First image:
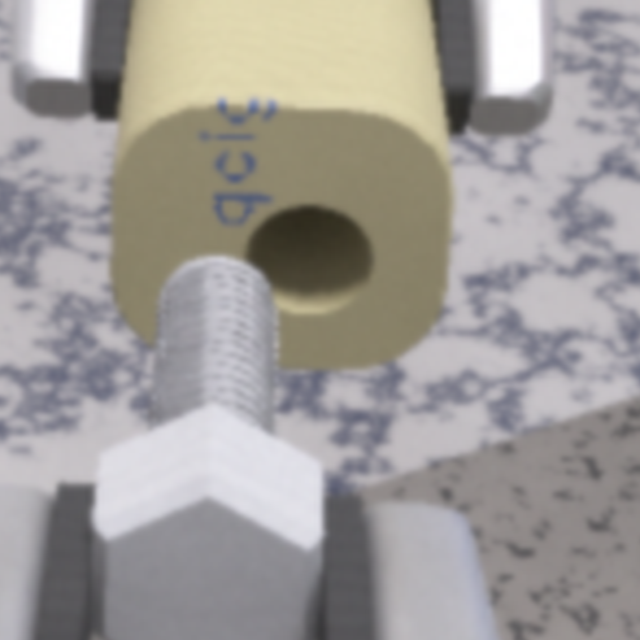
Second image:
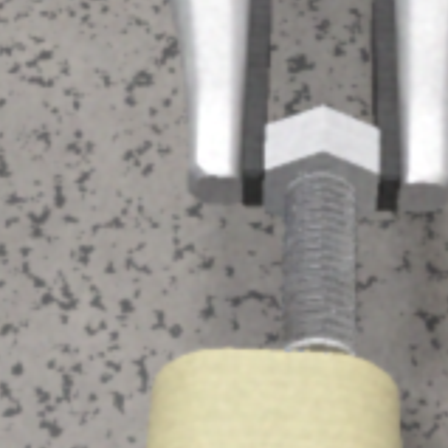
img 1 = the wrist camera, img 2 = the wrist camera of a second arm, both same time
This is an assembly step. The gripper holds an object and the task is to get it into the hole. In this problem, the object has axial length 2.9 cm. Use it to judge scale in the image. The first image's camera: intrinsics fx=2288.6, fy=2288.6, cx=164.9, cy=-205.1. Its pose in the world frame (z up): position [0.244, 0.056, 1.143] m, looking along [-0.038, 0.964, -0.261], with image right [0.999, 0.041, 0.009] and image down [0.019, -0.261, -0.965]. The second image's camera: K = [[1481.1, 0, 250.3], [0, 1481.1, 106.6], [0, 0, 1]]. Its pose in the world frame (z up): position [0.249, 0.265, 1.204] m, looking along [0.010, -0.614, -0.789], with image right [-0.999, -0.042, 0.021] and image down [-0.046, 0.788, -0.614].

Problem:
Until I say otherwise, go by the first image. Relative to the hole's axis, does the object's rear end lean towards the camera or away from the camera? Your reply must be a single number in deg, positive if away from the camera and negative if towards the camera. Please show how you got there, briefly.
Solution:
If it were straight, the object would be seen about 35° from end-on
It's seen about 31° from end-on
Its rear end leans 35 - 31 = 4° towards the camera, so its tip points away from the camera
Answer: -4
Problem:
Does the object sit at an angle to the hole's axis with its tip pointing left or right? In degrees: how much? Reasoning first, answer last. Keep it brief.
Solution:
Tip at (216, 306)
20 mm back along its center line: (209, 490)
If it were straight, that would be at (209, 509)
The difference has a component of 0.2 px right
At about 17.21 px/mm, that's 0.2 / 17.21 = 0.0 mm
Its rear end leans asin(0.0 / 20) = 0° that way
Answer: 0°
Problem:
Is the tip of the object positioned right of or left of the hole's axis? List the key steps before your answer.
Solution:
Tip at (216, 306), hole at (308, 260)
Gap along the axis ≈ 6.8 mm
Pushed straight in, it lands at (219, 248)
Its miss has a component of 89.9 px left
Scale that way ≈ 14.5 px/mm
Offset = 89.9 / 14.5 = 6.2 mm
Answer: Left
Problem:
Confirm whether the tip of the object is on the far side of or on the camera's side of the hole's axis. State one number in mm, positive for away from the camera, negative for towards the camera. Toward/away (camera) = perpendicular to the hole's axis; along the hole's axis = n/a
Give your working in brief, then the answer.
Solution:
The first image: tip at (216, 306), hole at (308, 260)
The second image: tip at (318, 363), hole at (253, 423)
Let g be the gap along the axis, d the offset away from the first image's camera, and s the offset to the right in the first image
s ≈ -6.2 mm
In the first image it looks 2.9 mm out along the axis: 0.56 g + 0.83 d + 0.03 s = 2.9
In the second image it looks 6.1 mm out along the axis: 0.84 g - 0.55 d + 0.01 s = 6.1
Solving: g = 6.8 mm, d = -0.9 mm
Answer: -0.9
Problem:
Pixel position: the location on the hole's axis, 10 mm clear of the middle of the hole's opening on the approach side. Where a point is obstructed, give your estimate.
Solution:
(311, 347)
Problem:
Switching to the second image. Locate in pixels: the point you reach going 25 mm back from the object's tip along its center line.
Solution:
(320, 170)
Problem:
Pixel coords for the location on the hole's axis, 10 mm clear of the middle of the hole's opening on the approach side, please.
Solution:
(257, 339)
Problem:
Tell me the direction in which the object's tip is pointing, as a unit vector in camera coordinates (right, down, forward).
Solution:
[-0.04, 0.75, -0.66]
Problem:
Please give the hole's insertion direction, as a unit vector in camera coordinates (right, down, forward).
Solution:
[-0.04, 0.70, -0.71]
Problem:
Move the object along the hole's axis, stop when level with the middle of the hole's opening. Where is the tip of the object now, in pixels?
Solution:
(317, 421)
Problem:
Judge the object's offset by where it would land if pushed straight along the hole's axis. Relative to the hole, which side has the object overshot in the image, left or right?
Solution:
Right
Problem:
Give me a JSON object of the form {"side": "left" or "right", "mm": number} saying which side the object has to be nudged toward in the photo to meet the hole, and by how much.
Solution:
{"side": "left", "mm": 6.2}
